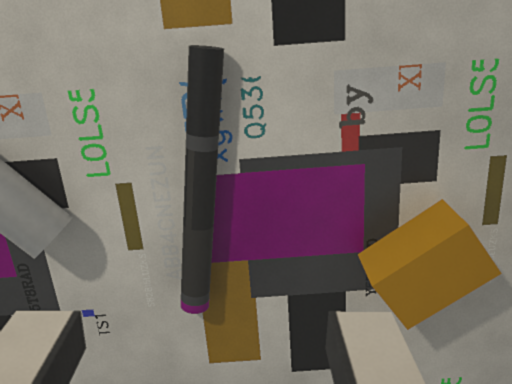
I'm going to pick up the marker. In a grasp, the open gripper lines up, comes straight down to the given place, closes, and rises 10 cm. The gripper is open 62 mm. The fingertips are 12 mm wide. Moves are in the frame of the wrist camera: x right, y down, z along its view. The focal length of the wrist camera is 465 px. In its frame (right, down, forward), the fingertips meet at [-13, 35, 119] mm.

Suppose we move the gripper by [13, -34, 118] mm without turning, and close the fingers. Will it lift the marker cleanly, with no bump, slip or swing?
No
